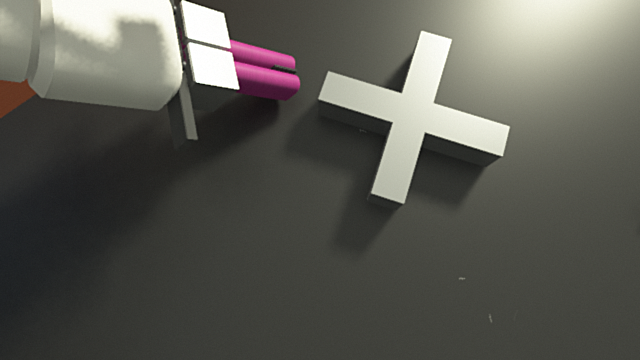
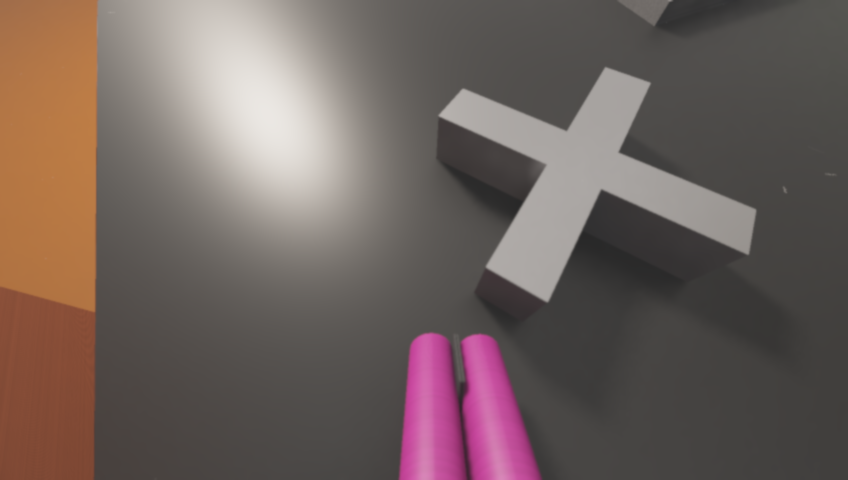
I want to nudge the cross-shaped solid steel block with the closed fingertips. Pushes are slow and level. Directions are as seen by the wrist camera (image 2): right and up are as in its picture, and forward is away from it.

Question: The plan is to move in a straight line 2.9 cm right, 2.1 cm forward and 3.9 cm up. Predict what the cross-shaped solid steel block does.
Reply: It slides along with almost no turn.
